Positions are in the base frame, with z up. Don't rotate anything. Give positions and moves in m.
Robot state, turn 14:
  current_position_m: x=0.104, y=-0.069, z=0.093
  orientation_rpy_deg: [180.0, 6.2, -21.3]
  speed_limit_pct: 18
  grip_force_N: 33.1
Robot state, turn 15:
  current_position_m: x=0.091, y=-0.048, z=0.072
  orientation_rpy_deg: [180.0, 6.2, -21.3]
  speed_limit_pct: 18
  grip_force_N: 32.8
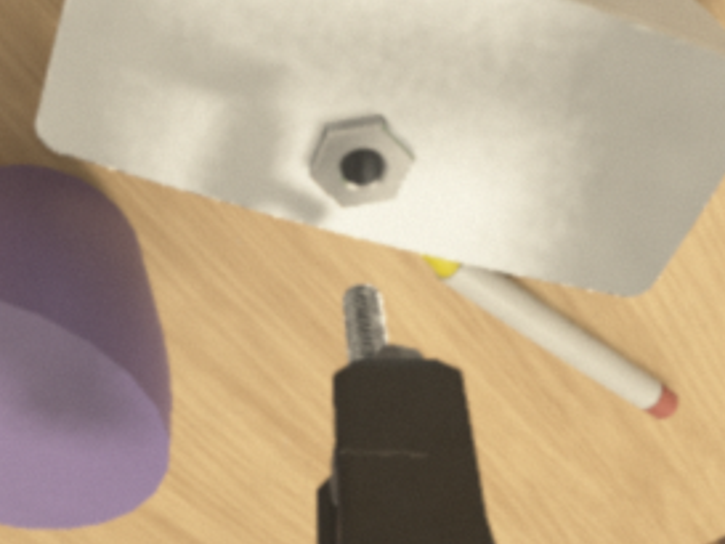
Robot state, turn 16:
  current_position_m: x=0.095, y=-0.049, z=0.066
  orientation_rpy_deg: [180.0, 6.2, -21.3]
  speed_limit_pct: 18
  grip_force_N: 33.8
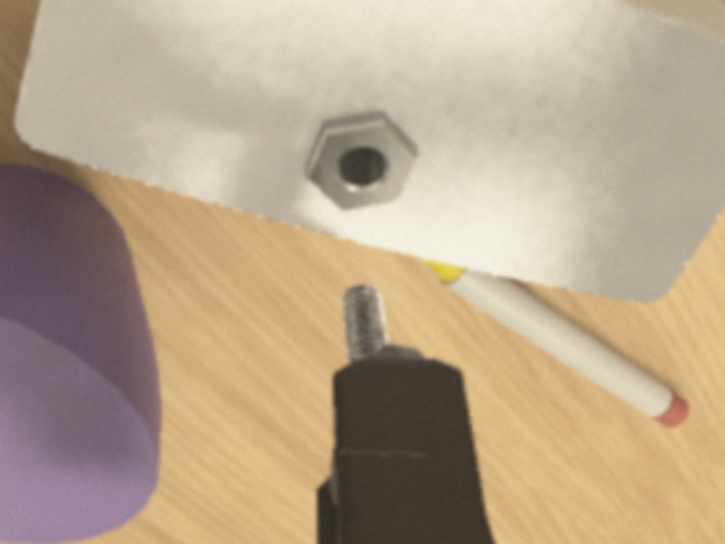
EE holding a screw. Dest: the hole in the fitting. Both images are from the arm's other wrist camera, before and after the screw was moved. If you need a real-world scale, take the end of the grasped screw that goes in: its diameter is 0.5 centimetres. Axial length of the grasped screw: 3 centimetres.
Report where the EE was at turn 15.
x=0.091, y=-0.048, z=0.072
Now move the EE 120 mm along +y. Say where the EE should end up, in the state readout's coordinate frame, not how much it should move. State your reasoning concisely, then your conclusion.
Now at x=0.095, y=-0.049, z=0.066
Move by x=0.000, y=0.120, z=0.000
x: 0.095 + 0.000 = 0.095
y: -0.049 + 0.120 = 0.071
z: 0.066 + 0.000 = 0.066
Answer: x=0.095, y=0.071, z=0.066
